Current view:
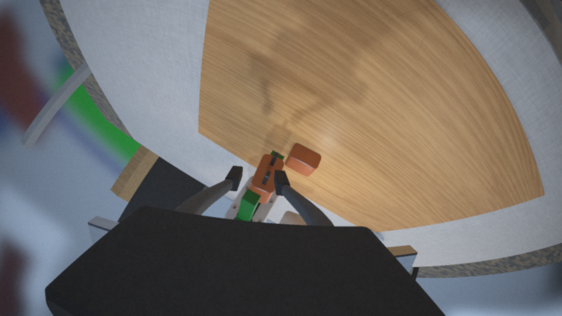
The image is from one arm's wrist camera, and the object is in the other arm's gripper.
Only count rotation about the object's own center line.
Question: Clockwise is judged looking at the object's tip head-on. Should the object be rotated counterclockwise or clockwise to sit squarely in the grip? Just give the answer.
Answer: clockwise
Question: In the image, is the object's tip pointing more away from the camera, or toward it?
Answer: toward
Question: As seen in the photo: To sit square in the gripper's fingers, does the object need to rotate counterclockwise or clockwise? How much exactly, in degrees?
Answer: clockwise, 7.9°
